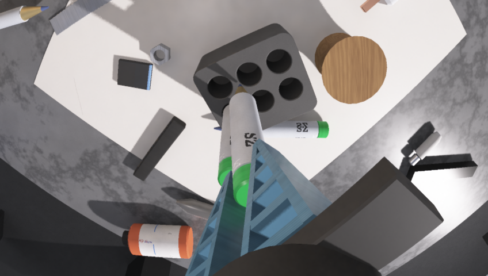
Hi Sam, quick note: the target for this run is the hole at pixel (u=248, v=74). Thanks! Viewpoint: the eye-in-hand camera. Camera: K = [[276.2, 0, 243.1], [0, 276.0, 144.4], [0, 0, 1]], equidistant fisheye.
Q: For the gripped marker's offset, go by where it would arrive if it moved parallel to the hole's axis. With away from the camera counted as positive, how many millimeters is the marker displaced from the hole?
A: 6.9 mm

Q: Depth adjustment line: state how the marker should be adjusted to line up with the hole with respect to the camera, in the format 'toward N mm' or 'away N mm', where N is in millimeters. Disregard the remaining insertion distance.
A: toward 6.9 mm

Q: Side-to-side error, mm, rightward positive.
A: -7.1 mm

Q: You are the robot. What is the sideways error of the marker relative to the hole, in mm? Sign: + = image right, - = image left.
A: -7.1 mm

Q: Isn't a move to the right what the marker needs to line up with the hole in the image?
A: Yes

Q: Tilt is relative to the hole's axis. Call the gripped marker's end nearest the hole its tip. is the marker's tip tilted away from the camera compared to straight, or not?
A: no

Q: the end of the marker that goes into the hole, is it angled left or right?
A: left

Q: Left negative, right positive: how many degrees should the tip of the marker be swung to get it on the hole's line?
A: 2.1°

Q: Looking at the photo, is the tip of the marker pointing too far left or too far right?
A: It's pointing too far left.
